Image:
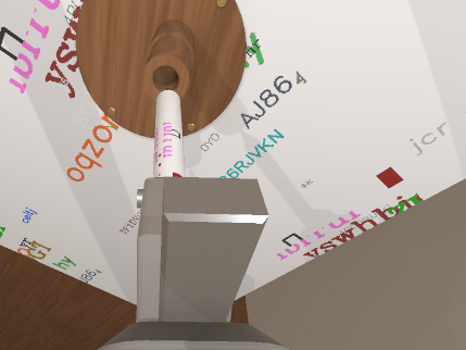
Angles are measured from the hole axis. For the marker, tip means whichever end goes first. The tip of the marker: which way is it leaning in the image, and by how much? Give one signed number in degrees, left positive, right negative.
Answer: 5°

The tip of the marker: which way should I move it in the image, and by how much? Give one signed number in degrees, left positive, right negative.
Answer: -5°

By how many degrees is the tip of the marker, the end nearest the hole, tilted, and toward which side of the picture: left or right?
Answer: 5° to the left

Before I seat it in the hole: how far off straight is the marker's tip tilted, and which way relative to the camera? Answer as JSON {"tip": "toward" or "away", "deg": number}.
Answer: {"tip": "toward", "deg": 2}

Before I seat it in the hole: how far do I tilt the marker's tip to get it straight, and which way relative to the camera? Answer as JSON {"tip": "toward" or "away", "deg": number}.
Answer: {"tip": "away", "deg": 2}

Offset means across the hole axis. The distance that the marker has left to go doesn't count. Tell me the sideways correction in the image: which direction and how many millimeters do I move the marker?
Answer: Left, 2 mm

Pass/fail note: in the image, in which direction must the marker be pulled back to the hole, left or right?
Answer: Left

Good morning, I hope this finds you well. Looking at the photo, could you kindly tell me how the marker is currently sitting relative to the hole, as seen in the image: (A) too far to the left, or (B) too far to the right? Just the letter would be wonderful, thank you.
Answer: B
